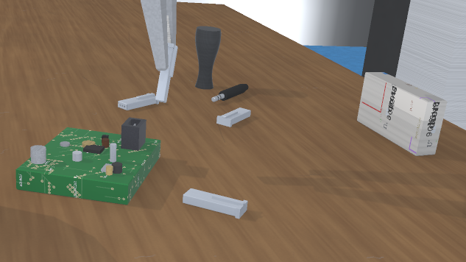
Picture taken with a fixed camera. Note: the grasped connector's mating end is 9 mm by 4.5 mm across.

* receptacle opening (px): (134, 122)
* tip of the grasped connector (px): (160, 101)
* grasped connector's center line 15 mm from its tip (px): (165, 72)
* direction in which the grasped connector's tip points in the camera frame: [-0.17, 0.99, 0.01]
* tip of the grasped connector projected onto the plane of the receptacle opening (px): (159, 125)
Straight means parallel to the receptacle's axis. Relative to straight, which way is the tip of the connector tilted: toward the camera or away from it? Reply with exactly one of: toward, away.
toward
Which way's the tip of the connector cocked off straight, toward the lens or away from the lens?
Toward
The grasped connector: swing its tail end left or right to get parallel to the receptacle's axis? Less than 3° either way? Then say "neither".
left
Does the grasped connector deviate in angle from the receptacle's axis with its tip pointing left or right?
left
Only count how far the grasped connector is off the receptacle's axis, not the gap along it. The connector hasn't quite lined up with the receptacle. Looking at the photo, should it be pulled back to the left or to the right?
It should be pulled back to the left.
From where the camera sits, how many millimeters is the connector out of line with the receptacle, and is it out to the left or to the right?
13.2 mm, to the right
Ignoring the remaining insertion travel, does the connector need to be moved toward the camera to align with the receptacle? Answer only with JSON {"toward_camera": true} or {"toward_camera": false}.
{"toward_camera": false}
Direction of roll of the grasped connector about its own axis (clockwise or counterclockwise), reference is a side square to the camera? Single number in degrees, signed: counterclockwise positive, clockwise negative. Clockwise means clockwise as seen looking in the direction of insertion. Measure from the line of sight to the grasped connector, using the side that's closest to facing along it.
-10
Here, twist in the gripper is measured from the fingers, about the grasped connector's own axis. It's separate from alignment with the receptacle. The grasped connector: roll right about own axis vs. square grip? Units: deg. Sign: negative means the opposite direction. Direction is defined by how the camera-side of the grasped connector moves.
0
